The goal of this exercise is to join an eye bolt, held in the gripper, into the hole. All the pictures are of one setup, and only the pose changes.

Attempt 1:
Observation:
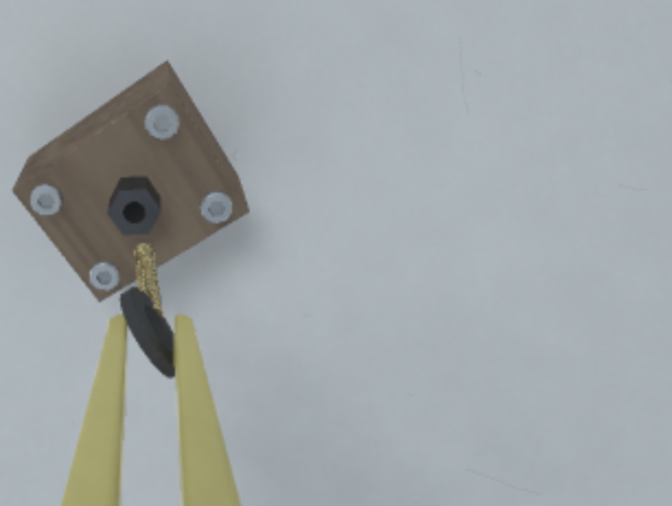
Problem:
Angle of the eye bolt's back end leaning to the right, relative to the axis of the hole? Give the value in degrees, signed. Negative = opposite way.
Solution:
+3

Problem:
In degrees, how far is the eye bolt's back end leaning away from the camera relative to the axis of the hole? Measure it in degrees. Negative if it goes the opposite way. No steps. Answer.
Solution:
0

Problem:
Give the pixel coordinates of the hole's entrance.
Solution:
[134, 212]

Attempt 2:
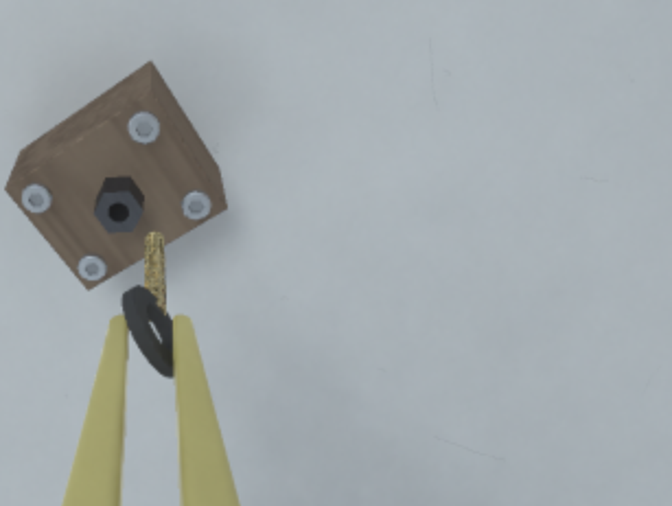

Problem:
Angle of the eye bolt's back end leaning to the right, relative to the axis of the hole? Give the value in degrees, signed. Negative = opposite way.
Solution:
0

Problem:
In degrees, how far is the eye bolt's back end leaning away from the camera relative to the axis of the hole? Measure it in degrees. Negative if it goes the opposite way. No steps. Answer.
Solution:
0

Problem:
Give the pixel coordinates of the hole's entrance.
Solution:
[118, 212]

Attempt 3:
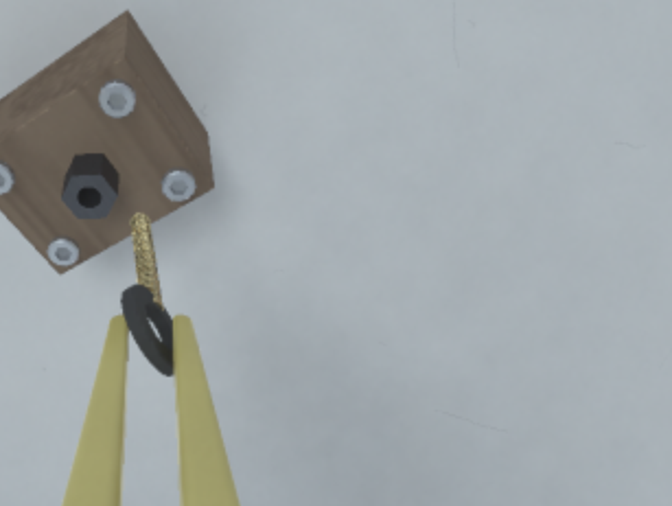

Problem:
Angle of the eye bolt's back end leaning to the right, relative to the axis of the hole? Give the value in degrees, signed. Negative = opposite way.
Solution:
+5

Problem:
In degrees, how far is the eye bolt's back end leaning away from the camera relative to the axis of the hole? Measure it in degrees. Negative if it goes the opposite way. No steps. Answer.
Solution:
-1

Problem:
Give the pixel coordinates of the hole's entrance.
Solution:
[89, 197]

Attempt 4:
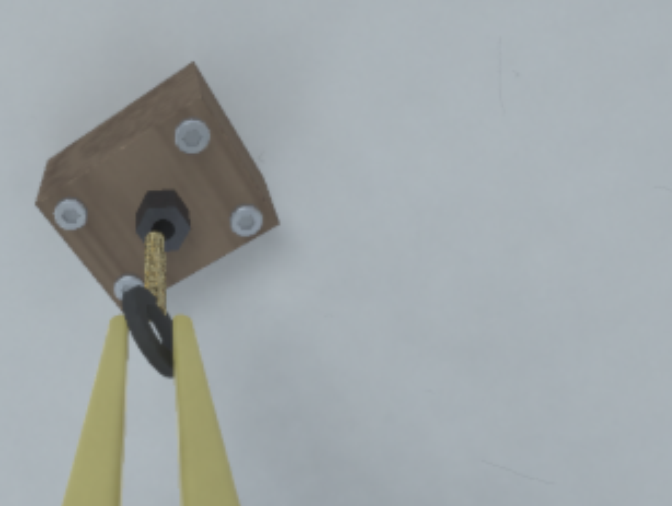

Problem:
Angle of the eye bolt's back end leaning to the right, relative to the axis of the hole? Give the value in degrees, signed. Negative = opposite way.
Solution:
-1

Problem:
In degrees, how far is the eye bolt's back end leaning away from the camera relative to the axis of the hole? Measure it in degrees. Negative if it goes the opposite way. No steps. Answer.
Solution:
0

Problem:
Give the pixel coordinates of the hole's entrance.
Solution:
[163, 230]

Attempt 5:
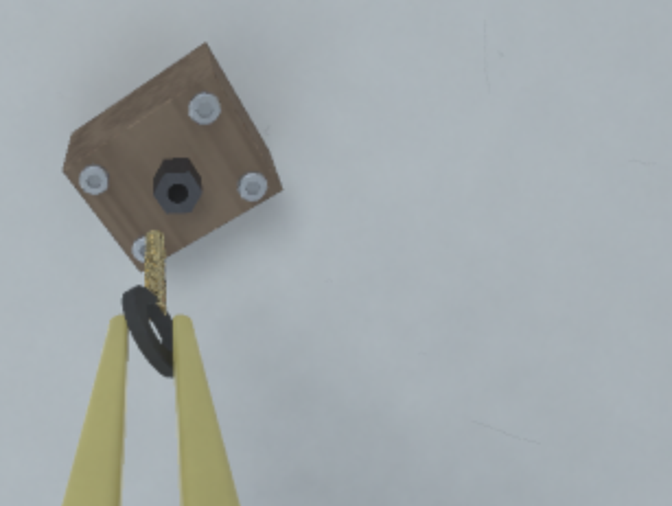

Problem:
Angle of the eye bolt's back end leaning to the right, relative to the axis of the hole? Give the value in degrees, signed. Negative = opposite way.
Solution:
0

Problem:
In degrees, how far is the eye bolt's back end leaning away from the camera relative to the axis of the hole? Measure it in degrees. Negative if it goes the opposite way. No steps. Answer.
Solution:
0

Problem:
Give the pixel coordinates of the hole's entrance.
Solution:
[177, 193]

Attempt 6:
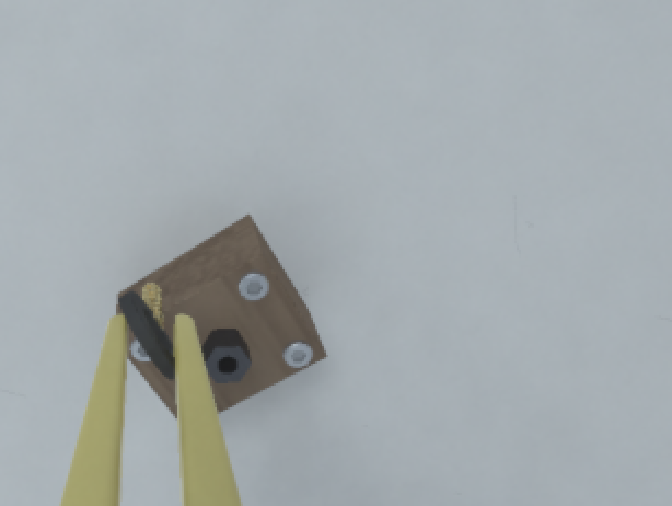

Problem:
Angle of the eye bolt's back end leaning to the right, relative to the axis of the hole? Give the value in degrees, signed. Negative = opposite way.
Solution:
+2

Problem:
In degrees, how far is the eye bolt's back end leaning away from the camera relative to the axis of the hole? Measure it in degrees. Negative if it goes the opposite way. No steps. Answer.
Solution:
-14

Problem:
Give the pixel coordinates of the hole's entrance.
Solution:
[227, 365]

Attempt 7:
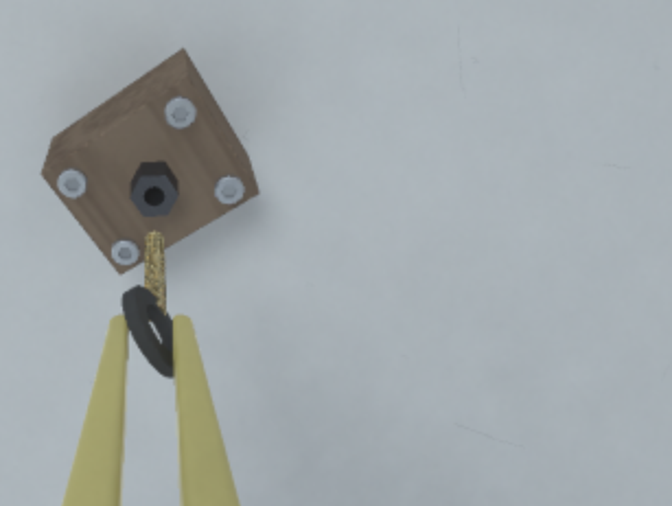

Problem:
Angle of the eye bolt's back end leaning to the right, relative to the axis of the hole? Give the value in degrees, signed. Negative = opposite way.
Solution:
0

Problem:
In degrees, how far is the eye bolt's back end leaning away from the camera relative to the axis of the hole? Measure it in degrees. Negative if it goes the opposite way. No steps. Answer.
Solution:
0

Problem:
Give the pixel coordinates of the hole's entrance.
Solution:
[154, 196]

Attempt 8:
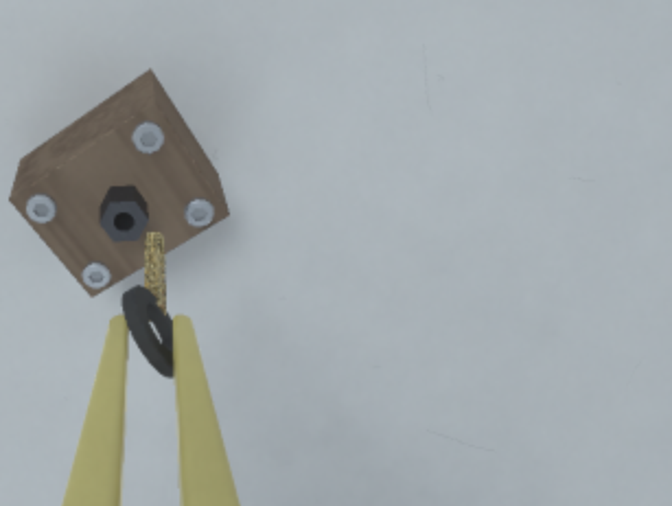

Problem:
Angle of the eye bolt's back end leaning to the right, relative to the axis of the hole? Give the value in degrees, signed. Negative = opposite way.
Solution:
-2

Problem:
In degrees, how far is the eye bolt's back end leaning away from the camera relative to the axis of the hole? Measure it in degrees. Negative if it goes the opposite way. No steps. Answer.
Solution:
-1

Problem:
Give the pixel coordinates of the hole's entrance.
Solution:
[124, 221]
